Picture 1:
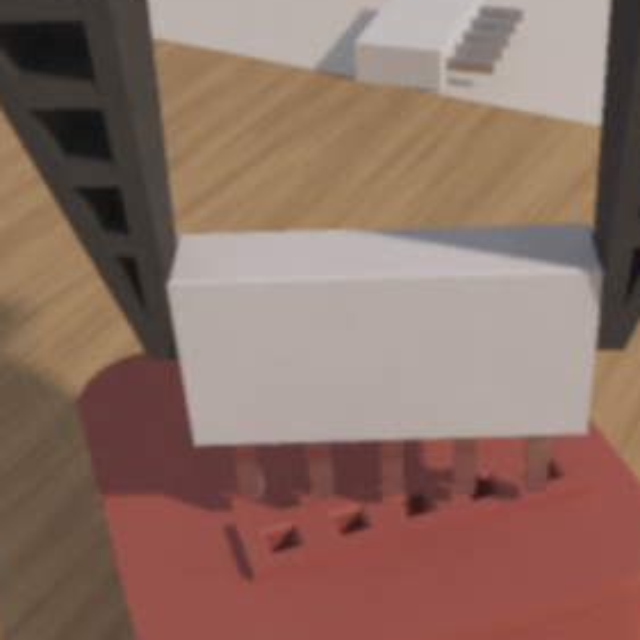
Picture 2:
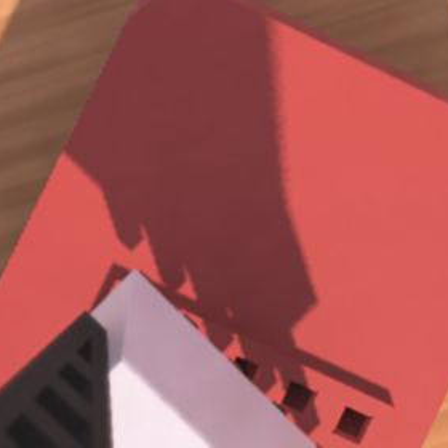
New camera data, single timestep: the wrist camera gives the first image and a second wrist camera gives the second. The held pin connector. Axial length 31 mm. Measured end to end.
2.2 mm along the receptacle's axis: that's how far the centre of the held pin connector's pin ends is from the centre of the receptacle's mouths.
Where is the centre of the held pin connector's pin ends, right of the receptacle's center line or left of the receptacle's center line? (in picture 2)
Left

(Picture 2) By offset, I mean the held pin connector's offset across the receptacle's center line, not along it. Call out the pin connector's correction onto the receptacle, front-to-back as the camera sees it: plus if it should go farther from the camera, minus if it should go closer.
+1.9 mm

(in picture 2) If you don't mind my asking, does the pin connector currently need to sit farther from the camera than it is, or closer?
farther

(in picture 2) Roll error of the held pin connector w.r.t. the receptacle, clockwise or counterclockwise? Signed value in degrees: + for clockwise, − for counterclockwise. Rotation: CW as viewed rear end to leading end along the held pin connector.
19

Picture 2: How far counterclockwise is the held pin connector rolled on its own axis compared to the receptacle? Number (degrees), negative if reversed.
-19

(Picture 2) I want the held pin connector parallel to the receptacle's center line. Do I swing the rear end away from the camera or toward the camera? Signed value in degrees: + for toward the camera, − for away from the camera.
0
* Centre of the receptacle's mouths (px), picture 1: (416, 502)
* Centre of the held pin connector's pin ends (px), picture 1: (393, 489)
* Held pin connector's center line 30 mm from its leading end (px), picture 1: (384, 260)
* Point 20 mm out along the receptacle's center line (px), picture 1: (414, 360)
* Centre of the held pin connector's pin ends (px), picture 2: (229, 369)
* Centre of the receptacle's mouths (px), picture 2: (242, 373)
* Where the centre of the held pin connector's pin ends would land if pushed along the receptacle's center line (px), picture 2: (228, 360)
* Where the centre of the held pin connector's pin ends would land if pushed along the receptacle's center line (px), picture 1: (393, 503)

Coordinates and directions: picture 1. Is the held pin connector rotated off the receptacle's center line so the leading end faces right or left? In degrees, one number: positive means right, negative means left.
0

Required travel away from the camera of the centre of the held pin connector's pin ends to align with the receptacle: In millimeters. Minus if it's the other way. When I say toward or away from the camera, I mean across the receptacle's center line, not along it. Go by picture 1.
0.1

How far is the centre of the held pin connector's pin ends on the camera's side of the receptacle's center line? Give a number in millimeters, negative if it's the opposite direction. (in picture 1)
0.1
